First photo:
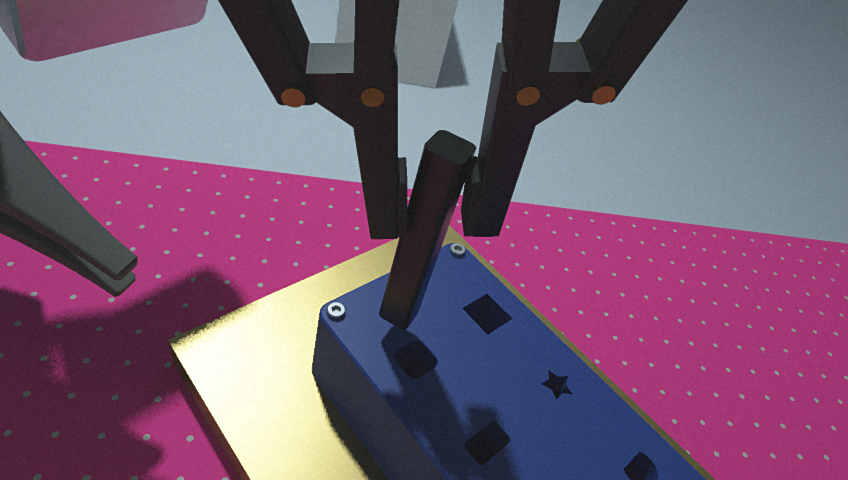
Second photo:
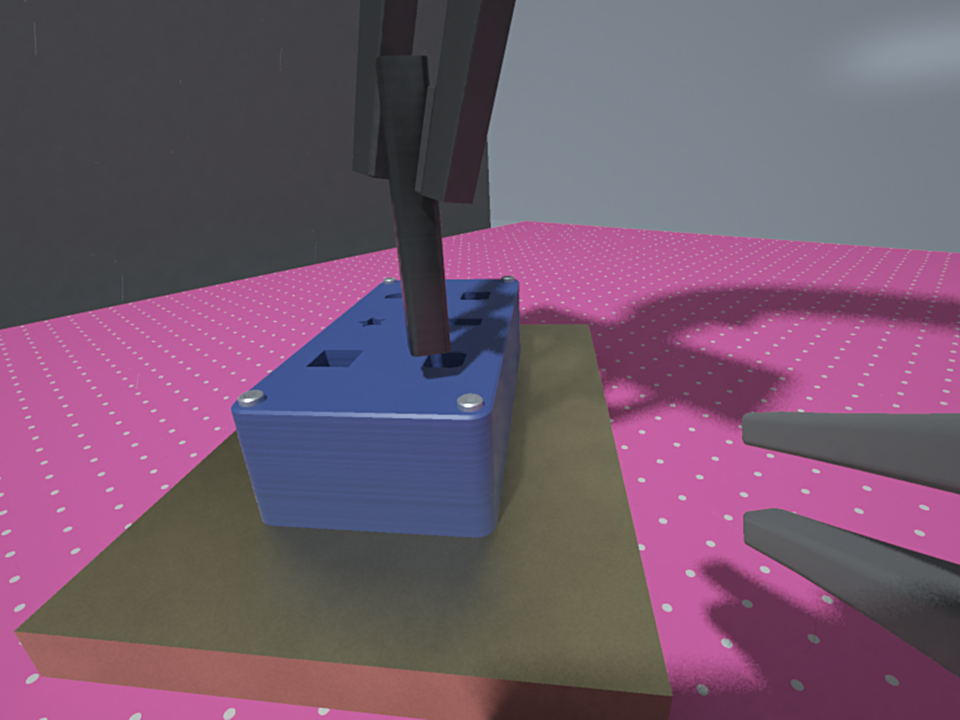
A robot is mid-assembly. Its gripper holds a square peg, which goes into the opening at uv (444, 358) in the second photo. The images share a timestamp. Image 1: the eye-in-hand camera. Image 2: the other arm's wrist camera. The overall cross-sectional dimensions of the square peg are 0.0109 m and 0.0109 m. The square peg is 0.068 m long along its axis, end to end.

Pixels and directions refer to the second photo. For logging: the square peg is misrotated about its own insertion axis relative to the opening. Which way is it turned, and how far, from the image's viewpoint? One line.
counterclockwise 22 degrees

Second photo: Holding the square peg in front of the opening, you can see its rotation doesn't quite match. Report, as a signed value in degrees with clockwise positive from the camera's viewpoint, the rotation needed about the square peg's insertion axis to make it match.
+22 degrees

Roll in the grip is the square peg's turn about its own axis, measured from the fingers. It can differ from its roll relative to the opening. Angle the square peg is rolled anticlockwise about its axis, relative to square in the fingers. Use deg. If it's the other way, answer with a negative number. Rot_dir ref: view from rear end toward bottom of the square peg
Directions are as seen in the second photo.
-31

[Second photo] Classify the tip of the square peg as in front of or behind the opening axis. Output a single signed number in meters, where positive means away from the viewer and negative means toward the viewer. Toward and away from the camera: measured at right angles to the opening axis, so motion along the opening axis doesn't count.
-0.013

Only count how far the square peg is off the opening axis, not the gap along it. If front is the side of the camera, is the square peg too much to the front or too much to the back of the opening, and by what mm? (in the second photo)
Too much to the front, 13 mm.

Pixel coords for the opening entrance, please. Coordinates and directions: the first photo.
(415, 358)

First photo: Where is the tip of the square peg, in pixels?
(398, 312)

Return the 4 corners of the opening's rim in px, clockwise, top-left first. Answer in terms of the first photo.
(390, 353), (417, 336), (440, 363), (413, 381)

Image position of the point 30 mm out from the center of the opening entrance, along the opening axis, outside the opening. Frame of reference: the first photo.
(437, 303)

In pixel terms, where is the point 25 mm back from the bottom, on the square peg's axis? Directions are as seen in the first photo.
(414, 262)

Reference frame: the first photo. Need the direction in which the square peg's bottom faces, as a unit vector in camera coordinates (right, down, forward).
[-0.21, 0.69, 0.69]

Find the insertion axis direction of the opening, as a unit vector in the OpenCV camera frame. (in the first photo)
[-0.21, 0.69, 0.69]

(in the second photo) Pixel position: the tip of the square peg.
(429, 347)

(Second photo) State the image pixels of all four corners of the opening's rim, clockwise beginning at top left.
(429, 351), (467, 351), (461, 367), (420, 366)

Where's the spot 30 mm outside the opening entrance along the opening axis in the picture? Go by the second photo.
(436, 261)

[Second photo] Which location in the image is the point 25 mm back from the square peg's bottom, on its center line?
(420, 256)

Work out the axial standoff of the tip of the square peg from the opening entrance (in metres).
0.009

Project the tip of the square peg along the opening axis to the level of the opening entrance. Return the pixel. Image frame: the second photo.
(431, 377)

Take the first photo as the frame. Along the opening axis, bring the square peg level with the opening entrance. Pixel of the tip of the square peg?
(393, 328)
